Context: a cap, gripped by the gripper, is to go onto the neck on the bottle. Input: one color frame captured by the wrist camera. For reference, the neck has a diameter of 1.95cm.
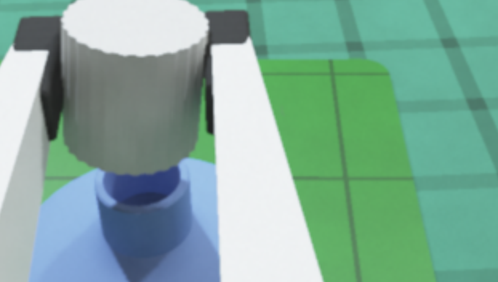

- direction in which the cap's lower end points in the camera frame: [-0.09, 0.88, 0.47]
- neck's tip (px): (142, 177)

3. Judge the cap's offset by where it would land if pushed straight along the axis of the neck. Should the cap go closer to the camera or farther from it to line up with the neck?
Farther

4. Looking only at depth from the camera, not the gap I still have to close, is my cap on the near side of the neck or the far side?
It's on the near side.
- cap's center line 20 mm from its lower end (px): (135, 39)
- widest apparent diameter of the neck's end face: 96 px
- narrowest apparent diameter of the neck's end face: 67 px
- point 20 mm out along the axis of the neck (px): (133, 101)
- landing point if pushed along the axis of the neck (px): (138, 195)
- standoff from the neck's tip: 16.4 mm

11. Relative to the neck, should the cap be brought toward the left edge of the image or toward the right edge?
It should be brought toward the right edge.
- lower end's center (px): (131, 134)

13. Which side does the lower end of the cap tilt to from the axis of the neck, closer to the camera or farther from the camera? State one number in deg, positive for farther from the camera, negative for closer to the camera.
-6

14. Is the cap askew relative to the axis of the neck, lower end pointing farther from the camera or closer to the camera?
closer

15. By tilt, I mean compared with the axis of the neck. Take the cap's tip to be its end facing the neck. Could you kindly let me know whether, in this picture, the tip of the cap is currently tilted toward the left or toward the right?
The tip is tilted toward the left.
